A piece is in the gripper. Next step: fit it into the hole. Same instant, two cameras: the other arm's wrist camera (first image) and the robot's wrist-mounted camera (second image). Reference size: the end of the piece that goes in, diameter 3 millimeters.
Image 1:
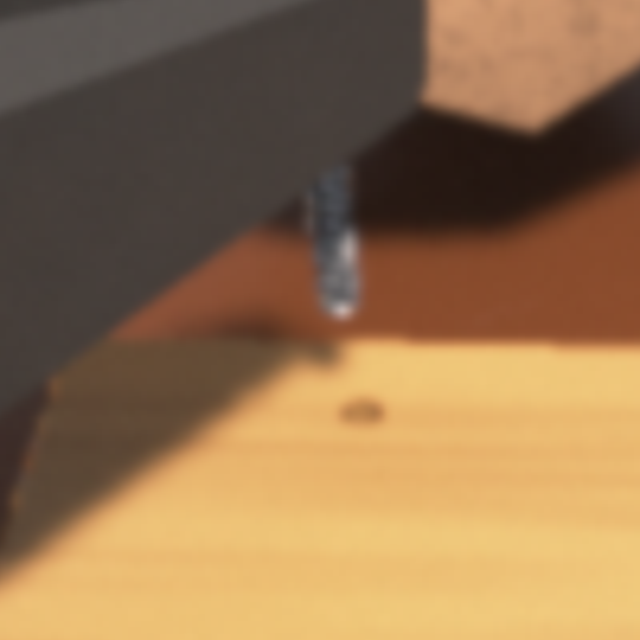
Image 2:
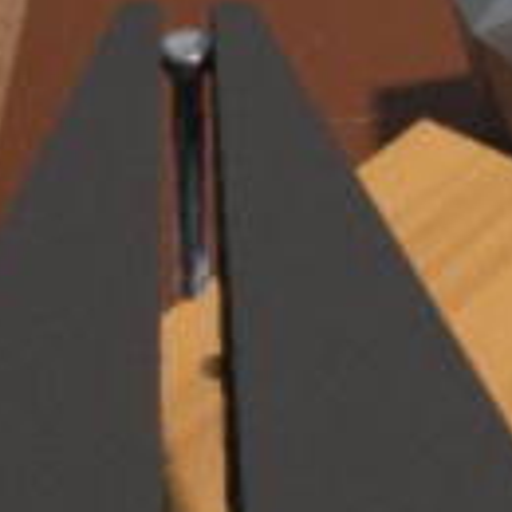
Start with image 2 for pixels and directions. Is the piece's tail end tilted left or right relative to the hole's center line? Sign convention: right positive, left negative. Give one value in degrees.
-1
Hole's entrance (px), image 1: (362, 412)
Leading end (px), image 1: (339, 304)
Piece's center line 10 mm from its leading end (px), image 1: (328, 187)
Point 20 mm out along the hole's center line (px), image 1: (350, 183)
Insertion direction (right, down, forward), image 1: [0.00, 0.82, 0.57]
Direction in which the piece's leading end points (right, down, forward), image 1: [0.03, 0.82, 0.57]
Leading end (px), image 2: (190, 291)
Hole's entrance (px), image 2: (217, 367)
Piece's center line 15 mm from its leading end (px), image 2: (188, 155)
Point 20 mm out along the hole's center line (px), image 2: (218, 185)
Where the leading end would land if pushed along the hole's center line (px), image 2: (190, 365)
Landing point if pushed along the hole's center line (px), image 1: (344, 395)
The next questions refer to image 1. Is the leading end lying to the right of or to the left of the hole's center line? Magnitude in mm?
1.2 mm left
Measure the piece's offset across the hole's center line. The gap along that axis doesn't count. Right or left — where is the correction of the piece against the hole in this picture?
Right
